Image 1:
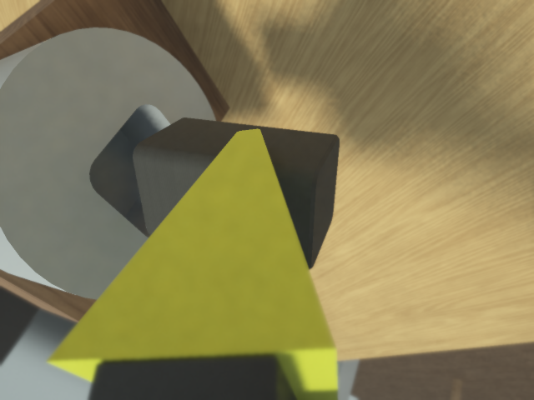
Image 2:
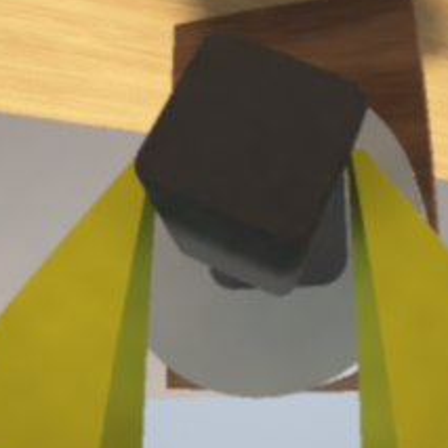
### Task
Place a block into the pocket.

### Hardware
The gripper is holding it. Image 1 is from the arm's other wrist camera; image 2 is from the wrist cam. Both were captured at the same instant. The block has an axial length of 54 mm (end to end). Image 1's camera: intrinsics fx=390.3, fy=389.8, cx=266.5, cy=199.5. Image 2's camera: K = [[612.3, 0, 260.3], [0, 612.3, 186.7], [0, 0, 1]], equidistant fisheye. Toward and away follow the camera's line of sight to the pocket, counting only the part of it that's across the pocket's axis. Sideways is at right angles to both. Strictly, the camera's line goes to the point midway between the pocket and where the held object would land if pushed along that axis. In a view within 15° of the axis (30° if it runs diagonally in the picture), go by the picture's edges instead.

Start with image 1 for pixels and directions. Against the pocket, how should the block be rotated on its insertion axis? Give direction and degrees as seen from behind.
Anticlockwise 25°
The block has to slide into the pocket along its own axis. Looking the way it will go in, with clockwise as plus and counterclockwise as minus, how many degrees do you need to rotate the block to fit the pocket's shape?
-25°
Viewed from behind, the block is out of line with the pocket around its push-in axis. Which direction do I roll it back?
Counterclockwise
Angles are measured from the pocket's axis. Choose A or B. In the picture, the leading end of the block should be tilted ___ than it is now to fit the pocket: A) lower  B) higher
A
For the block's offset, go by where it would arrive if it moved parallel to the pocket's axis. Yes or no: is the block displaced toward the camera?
Yes
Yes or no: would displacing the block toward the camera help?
No
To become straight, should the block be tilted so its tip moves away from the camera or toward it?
It should be tilted so its tip moves away from the camera.
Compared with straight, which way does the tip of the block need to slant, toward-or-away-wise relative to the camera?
Away from the camera
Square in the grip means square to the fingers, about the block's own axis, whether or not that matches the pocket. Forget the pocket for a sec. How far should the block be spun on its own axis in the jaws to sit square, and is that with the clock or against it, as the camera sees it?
25 degrees against the clock
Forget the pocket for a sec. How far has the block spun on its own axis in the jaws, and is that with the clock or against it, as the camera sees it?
25 degrees with the clock
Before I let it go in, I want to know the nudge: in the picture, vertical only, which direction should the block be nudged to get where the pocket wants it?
Up
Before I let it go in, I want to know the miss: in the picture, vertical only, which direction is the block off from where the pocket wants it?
Down
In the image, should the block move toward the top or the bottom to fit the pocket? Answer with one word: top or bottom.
top
